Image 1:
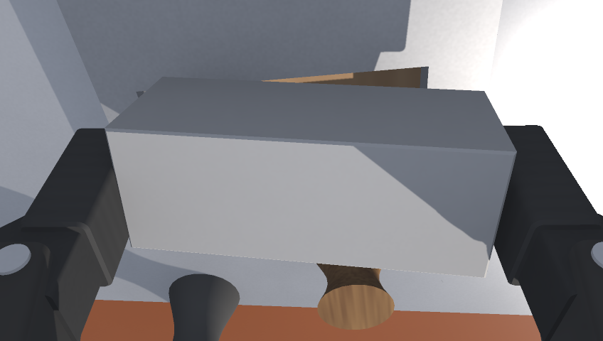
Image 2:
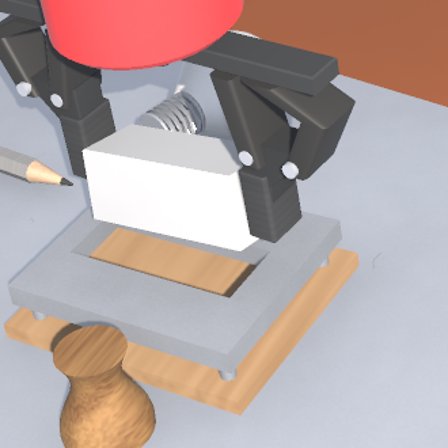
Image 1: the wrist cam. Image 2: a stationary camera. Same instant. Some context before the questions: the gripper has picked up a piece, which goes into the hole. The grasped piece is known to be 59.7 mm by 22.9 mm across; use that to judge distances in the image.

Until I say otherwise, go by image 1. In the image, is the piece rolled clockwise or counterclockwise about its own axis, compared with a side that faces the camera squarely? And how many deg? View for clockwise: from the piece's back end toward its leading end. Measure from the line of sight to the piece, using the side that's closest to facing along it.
11 deg counterclockwise
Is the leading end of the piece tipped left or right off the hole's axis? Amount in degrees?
7 deg right
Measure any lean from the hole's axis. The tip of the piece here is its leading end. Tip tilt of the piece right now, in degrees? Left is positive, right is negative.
-7°
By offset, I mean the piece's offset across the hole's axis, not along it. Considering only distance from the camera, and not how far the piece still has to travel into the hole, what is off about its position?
It is too close to the camera
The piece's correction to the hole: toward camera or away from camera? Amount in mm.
Away from camera, 5.0 mm.
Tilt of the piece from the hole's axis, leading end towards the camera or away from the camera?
away
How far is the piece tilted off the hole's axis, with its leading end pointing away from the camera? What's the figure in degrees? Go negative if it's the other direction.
+10
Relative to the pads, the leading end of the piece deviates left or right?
right
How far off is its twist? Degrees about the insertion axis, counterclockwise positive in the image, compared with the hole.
-5
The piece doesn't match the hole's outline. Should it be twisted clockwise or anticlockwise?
anticlockwise
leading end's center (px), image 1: (316, 138)
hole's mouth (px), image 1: (286, 126)
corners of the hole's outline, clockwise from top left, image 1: (136, 91), (428, 66), (422, 158), (167, 177)
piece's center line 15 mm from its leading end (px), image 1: (307, 176)
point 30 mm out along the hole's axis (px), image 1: (280, 225)
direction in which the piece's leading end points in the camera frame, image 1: [0.13, -0.50, 0.86]
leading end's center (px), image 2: (188, 220)
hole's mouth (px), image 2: (168, 251)
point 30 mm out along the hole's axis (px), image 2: (152, 172)
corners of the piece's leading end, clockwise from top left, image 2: (94, 220), (142, 191), (287, 221), (240, 252)
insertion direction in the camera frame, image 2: [0.14, 0.88, 0.46]
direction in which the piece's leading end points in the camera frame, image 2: [0.13, 0.95, 0.26]
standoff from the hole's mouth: 10.9 mm
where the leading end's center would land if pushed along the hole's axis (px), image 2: (194, 248)
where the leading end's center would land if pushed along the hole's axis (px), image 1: (315, 108)
